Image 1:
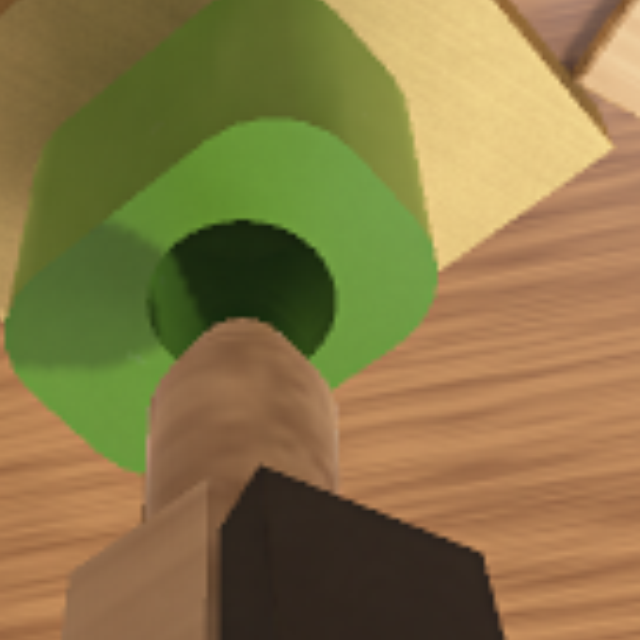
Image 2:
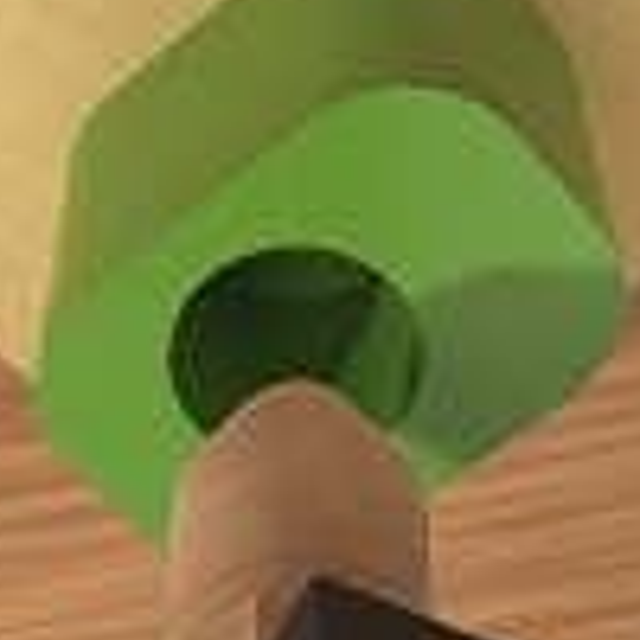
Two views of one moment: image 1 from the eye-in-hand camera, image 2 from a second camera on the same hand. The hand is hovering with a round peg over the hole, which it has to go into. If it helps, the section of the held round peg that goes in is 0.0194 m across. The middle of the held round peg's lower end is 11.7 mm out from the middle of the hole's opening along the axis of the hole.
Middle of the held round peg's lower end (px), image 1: (242, 358)
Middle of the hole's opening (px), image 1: (241, 303)
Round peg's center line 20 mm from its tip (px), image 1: (242, 467)
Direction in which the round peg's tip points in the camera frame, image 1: [0.00, -0.58, 0.82]
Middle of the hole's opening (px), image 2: (296, 360)
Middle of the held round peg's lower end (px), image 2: (297, 436)
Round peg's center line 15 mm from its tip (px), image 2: (299, 544)
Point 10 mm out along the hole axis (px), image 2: (297, 424)
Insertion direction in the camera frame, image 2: [-0.01, -0.57, 0.82]
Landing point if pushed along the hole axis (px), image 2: (296, 360)
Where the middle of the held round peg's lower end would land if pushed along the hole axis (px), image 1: (241, 303)
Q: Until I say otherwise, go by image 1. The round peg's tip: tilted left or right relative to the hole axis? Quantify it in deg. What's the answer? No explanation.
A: 0°
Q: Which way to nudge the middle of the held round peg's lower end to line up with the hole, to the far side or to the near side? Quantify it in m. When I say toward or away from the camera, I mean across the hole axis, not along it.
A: 0.0000 m
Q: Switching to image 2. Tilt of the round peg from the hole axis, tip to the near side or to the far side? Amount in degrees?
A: 0°
